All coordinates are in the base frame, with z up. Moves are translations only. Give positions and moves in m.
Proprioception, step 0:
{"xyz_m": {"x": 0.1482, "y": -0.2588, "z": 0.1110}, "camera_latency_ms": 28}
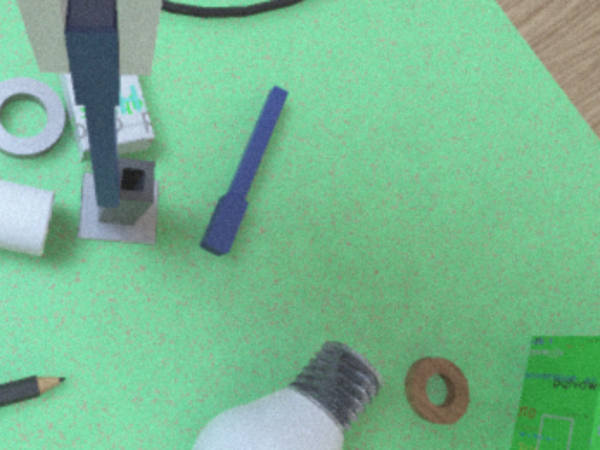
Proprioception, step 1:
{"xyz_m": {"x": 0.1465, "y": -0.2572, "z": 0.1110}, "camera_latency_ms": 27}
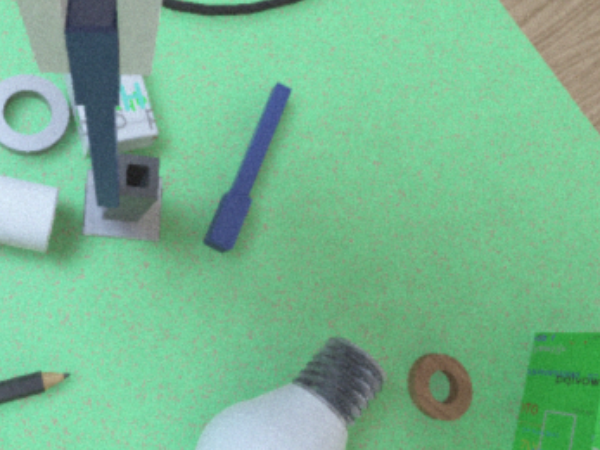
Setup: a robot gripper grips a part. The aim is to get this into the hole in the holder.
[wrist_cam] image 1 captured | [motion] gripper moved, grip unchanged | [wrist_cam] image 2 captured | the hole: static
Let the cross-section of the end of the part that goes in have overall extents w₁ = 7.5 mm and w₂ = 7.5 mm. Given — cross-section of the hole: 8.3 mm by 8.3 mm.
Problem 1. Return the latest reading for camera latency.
27 ms
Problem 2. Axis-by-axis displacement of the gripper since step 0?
{"x": -0.0017, "y": 0.0016, "z": 0.0000}
